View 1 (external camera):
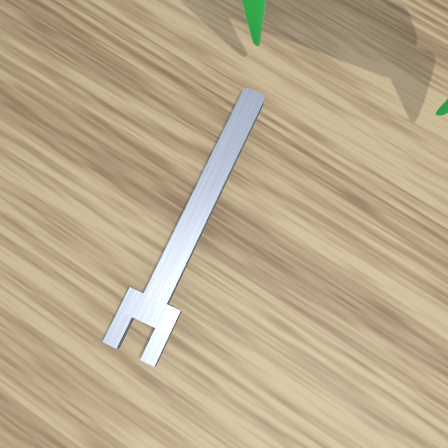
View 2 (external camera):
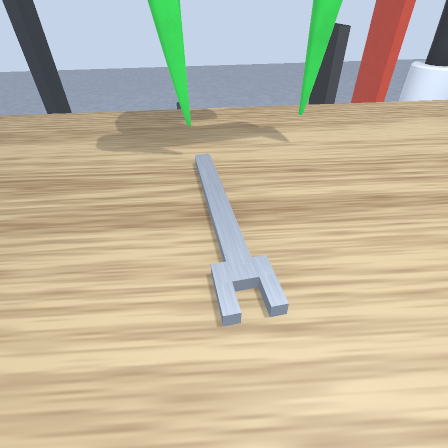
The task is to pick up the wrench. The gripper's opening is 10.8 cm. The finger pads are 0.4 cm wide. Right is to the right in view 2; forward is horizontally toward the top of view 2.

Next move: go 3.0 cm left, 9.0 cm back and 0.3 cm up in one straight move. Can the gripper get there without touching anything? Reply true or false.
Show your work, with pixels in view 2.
Path of the gripper's tip: (246, 119) to (211, 158)
Height above the table: 3.0 cm to 3.4 cm
Nothing is in the way.
Answer: true
